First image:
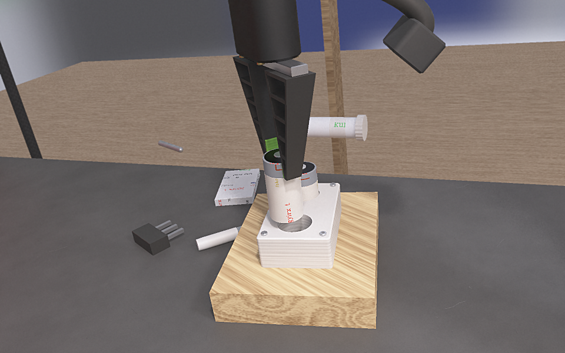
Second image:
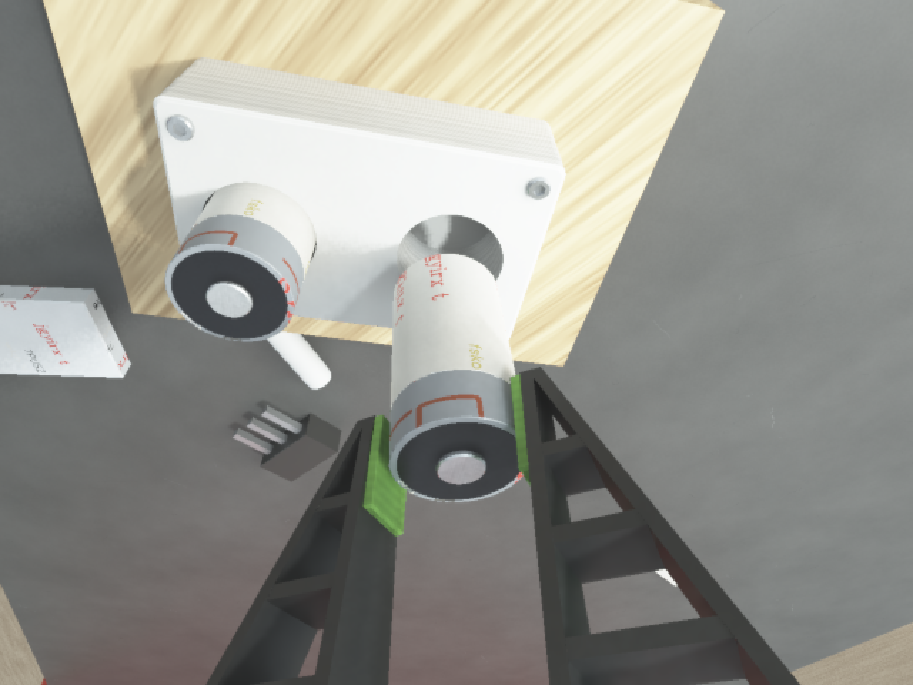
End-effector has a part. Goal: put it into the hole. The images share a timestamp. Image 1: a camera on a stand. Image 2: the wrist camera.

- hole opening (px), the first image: x=294, y=222
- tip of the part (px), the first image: x=286, y=213
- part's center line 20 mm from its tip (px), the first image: x=284, y=191
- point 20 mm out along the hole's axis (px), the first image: x=291, y=199
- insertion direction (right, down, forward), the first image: [0.12, 0.90, 0.43]
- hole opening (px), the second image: x=450, y=261
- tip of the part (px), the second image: x=445, y=297
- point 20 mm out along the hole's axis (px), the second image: x=450, y=312
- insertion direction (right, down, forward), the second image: [-0.01, -0.69, 0.73]
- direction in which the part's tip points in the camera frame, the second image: [-0.07, -0.67, 0.74]
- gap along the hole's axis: 7.9 mm
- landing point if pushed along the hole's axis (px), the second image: x=445, y=278
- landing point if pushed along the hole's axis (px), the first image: x=287, y=222
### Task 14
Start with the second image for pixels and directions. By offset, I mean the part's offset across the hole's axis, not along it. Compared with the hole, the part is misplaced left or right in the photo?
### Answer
Left
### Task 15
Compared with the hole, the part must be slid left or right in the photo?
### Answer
Right
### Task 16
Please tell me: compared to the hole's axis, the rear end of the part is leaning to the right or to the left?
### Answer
right
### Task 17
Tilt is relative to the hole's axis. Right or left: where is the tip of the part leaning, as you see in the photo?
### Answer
left
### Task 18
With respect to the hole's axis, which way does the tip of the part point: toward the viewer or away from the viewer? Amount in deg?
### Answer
1.2° away
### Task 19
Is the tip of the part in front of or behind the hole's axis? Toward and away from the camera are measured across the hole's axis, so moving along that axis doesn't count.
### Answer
behind
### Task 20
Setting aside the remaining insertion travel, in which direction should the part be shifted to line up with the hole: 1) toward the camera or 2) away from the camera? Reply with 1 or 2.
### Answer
1
